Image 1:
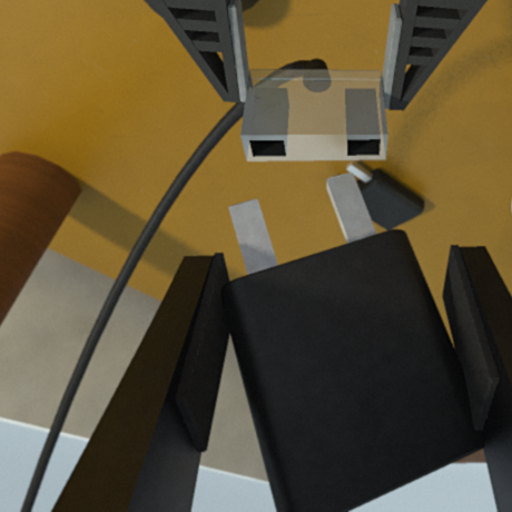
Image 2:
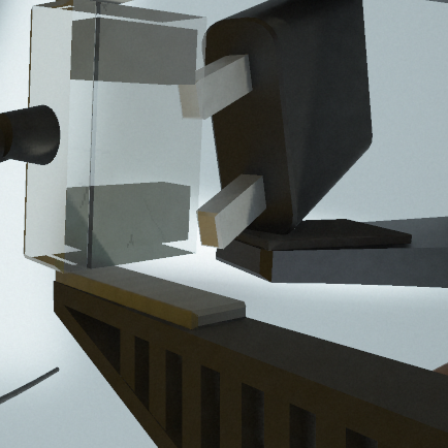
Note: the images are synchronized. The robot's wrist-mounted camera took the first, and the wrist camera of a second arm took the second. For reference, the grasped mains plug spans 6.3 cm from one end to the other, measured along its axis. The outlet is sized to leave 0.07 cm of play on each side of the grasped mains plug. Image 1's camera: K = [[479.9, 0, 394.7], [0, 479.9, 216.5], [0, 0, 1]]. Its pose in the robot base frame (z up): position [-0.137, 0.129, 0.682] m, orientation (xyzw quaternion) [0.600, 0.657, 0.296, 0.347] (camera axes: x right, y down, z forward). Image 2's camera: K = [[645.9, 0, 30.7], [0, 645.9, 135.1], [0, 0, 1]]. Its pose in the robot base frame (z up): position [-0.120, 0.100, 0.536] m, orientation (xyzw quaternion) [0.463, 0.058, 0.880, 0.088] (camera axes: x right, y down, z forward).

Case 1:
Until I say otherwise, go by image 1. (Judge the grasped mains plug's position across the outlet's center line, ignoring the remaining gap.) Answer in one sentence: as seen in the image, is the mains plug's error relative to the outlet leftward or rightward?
Its error is leftward.
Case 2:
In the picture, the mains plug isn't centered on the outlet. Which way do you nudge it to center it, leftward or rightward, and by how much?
Rightward, 5.1 mm
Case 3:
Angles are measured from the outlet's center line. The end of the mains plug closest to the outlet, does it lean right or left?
It leans left.
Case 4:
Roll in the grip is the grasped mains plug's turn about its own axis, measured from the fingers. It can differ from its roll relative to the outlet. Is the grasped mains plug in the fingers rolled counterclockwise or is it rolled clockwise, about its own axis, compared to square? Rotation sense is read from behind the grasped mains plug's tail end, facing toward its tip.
Clockwise
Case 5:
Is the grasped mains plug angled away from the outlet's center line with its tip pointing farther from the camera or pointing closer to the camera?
Closer
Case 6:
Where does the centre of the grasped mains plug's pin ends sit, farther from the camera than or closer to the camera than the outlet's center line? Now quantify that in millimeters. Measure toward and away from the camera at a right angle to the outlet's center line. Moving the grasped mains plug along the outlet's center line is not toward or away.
Farther, 4.7 mm
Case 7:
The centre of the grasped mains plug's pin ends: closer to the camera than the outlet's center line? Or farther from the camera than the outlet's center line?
Farther
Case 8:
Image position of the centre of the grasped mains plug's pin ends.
[292, 191]
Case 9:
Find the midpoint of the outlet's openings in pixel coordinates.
[316, 148]
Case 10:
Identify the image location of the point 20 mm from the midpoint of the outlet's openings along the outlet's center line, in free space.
[315, 217]
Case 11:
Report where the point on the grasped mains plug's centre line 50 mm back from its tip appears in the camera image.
[367, 413]
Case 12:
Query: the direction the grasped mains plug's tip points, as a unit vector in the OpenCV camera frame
[-0.36, -0.87, 0.33]
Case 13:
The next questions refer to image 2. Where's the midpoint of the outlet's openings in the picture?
[178, 134]
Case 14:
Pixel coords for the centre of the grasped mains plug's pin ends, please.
[198, 167]
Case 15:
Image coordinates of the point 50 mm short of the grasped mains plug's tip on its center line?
[313, 85]
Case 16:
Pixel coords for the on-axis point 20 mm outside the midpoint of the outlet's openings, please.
[265, 134]
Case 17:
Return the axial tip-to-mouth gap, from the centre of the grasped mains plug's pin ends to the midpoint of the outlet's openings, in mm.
9.4 mm
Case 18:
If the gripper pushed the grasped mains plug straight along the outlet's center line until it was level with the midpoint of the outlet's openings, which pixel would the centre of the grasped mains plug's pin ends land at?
[156, 169]
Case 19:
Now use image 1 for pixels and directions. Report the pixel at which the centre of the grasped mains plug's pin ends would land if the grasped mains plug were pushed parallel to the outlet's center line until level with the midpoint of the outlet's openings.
[293, 160]
